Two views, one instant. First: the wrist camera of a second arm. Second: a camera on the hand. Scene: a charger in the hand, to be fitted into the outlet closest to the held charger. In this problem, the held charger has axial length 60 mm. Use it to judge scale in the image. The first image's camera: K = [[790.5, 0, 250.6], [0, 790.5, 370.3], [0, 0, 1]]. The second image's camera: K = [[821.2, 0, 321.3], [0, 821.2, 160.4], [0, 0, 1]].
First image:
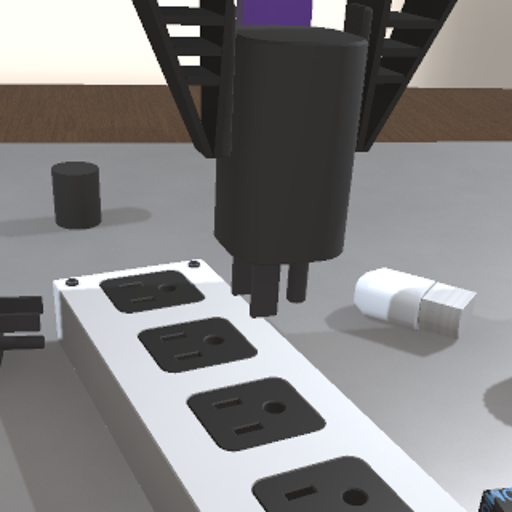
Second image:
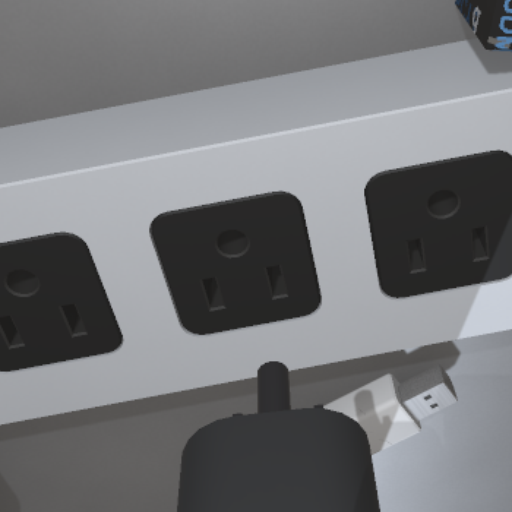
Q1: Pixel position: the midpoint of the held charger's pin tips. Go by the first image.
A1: [273, 302]
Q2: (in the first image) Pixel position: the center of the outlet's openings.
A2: [254, 411]
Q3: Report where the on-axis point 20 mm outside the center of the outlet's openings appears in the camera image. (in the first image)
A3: [258, 346]
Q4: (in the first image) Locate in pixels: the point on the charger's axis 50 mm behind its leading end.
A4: [289, 85]
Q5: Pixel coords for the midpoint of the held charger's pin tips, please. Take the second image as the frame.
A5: [276, 398]
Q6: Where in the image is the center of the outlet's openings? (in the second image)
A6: [239, 267]
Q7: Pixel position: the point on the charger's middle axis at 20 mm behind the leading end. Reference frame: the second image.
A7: [280, 508]
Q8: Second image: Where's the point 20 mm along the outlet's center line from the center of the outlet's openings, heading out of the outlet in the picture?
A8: [239, 339]
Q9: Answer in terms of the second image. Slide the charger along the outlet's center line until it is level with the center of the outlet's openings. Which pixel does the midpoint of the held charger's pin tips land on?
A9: [268, 261]
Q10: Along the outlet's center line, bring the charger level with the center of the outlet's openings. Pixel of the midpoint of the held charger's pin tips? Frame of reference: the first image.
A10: [265, 422]
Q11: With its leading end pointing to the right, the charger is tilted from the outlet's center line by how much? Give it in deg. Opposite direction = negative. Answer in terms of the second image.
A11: 1
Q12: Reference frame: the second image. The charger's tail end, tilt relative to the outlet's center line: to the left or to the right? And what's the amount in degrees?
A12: Left, 1 degree
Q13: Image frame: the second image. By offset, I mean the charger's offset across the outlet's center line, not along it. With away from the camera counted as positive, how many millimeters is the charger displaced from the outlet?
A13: -1.2 mm
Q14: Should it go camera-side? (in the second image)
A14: No.
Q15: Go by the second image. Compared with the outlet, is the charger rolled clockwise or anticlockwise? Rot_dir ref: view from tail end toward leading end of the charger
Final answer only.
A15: Clockwise
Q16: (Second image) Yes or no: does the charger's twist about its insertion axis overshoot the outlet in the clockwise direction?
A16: Yes
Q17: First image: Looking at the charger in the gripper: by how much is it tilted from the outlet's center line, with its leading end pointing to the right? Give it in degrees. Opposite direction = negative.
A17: -1
